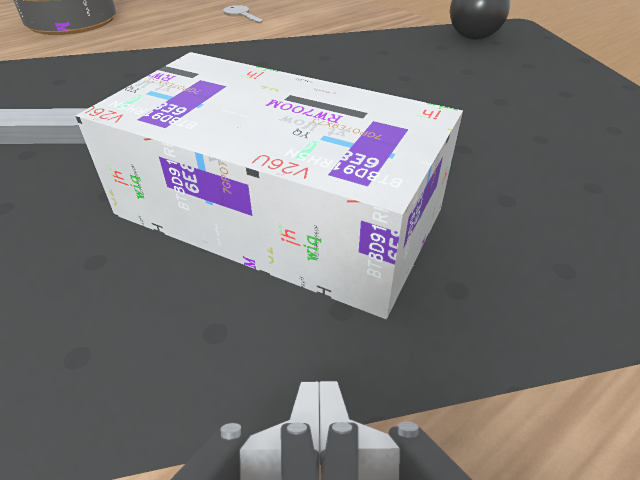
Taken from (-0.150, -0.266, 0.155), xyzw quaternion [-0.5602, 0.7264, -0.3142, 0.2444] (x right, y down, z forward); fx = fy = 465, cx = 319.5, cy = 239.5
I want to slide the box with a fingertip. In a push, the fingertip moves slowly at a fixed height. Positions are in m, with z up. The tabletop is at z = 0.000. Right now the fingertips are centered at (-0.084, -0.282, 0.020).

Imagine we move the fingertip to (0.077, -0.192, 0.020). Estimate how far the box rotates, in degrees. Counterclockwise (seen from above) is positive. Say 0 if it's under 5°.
0

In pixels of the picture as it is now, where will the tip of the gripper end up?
(70, 164)

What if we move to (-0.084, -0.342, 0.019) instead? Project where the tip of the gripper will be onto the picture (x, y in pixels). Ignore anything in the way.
(495, 367)

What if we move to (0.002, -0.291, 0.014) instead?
(291, 235)

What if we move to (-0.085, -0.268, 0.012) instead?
(276, 436)

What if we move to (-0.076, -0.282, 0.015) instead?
(313, 395)
